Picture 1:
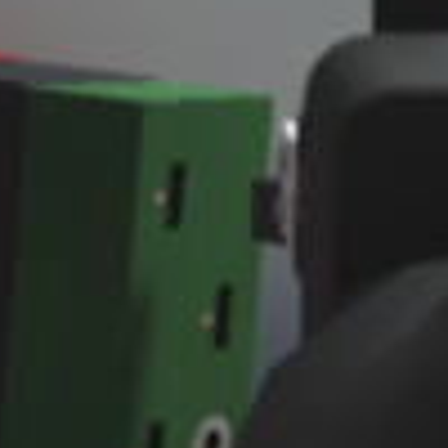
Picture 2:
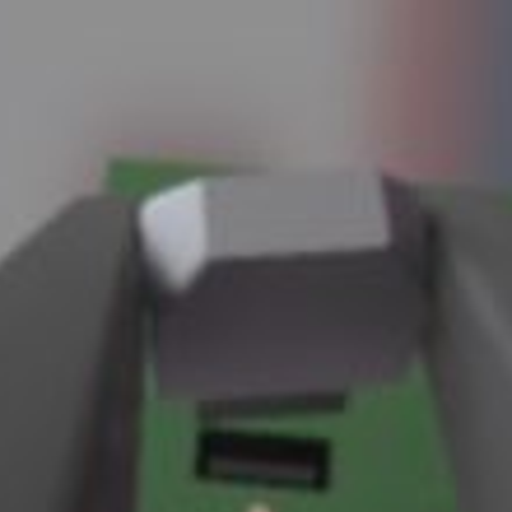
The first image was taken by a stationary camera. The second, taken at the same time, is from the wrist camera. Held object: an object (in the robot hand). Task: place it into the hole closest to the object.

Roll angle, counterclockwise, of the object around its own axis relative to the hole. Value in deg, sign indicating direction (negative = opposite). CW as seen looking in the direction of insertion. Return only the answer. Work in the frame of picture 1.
10.0
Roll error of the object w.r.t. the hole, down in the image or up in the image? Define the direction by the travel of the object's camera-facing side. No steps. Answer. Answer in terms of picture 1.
Down
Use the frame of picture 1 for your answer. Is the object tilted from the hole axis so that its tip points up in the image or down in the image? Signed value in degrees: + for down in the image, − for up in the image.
-1.2
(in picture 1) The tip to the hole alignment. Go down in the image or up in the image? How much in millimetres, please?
Down, 0.2 mm
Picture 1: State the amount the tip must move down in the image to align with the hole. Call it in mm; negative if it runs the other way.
0.2
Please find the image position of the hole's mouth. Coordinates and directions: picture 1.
[175, 195]
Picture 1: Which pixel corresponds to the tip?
[258, 206]
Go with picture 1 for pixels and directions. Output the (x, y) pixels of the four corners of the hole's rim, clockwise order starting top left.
[169, 163], [186, 161], [180, 228], [164, 230]
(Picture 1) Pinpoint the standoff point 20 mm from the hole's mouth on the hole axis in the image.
[262, 208]
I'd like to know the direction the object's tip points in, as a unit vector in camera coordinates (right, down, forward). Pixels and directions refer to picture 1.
[-0.89, -0.09, 0.45]
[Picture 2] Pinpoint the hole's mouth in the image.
[263, 458]
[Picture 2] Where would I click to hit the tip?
[266, 392]
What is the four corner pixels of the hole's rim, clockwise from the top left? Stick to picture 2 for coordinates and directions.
[197, 424], [334, 437], [331, 493], [191, 480]
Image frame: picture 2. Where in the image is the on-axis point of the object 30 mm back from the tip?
[290, 231]
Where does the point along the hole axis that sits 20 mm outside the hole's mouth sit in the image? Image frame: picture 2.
[271, 382]
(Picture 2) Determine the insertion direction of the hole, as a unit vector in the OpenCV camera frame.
[0.01, 0.55, 0.84]
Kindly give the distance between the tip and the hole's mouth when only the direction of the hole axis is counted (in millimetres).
19.4 mm
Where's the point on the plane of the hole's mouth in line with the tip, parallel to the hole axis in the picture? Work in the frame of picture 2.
[259, 465]
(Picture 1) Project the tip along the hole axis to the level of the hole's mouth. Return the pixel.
[173, 194]
